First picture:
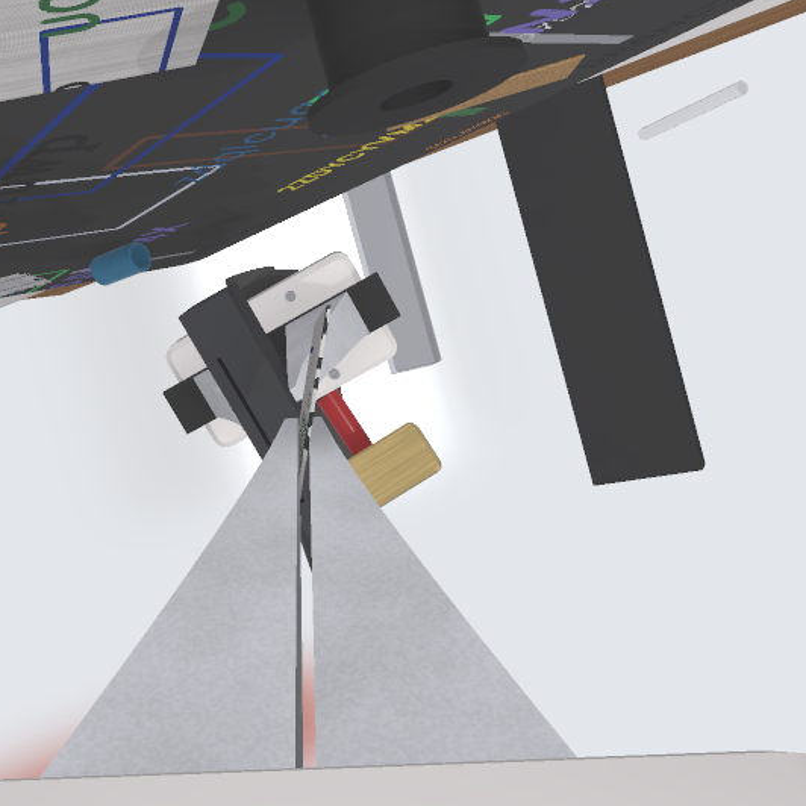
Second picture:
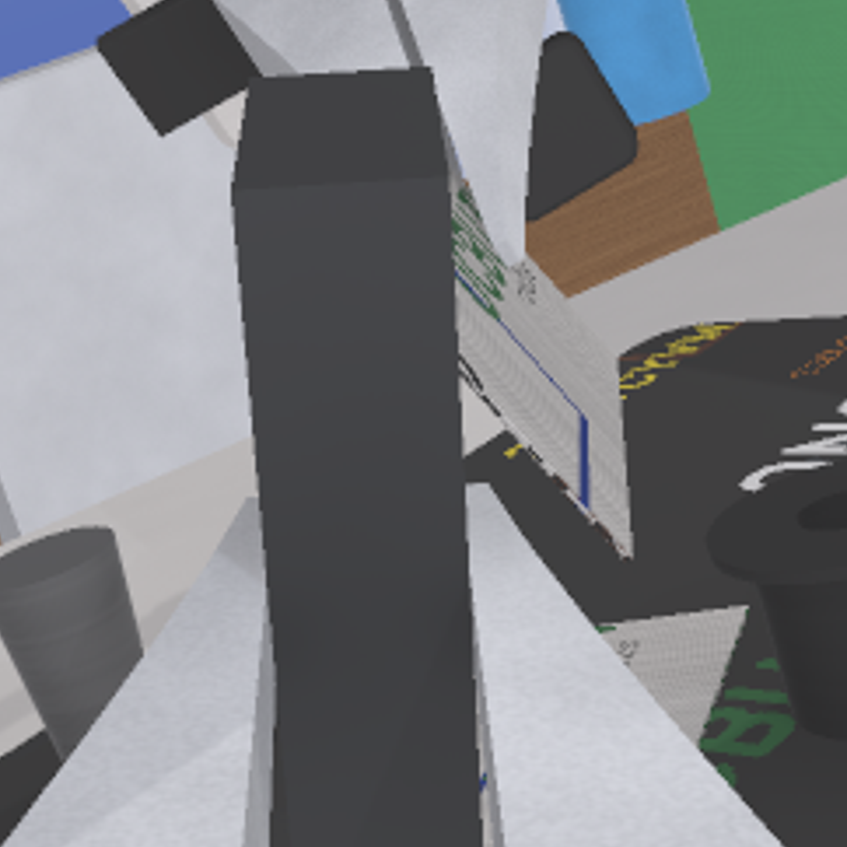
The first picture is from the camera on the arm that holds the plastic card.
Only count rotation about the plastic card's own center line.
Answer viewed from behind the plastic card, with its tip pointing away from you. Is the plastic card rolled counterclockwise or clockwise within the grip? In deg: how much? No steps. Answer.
clockwise, 11.9°
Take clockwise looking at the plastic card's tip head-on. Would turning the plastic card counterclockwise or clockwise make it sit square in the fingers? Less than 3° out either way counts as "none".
clockwise
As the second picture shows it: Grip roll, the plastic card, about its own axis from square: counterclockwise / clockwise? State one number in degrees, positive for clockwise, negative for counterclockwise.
-11.9
